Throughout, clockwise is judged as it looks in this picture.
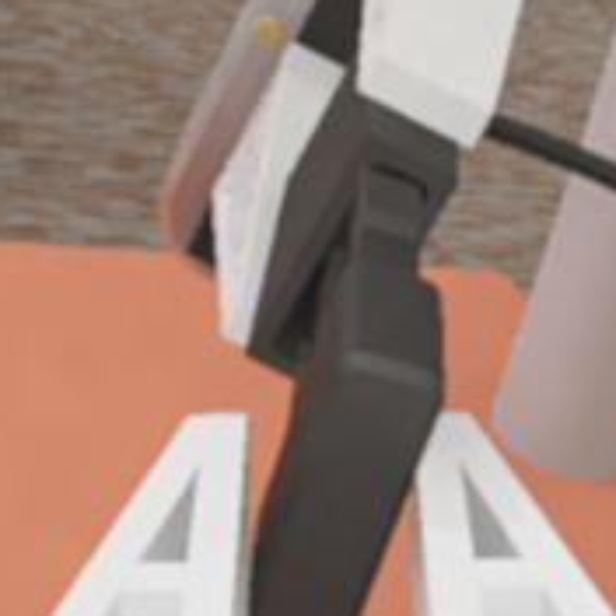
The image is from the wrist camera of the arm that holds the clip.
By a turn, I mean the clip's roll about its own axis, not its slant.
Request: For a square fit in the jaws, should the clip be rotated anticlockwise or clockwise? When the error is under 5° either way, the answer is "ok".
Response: Anticlockwise
